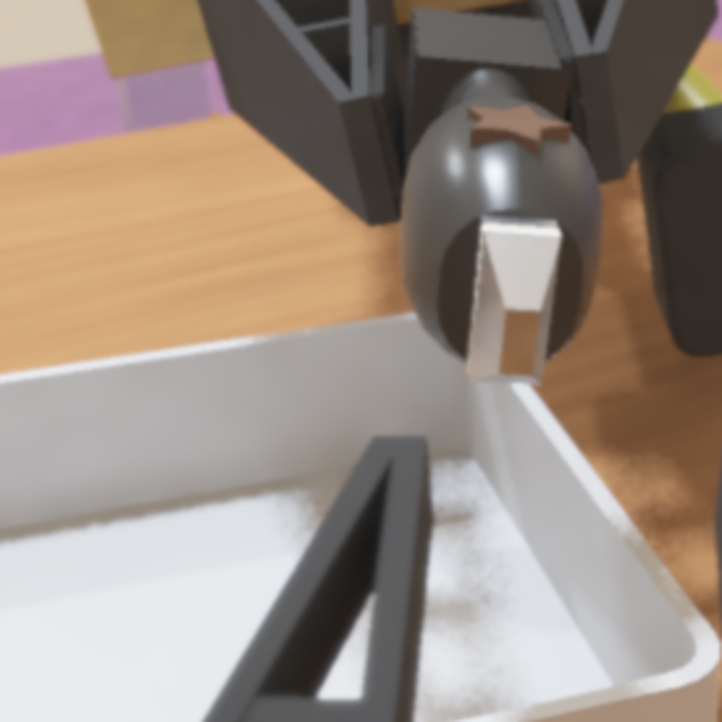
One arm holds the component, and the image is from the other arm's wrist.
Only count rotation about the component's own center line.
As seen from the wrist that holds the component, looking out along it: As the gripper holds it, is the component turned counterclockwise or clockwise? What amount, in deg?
Counterclockwise, 15.9°
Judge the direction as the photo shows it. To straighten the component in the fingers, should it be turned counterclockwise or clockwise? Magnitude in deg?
Counterclockwise, 15.9°
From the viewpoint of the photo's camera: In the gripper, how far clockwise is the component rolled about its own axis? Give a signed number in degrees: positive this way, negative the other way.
15.9
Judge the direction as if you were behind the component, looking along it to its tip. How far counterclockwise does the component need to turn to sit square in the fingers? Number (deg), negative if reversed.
-15.9
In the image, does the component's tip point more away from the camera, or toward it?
Toward
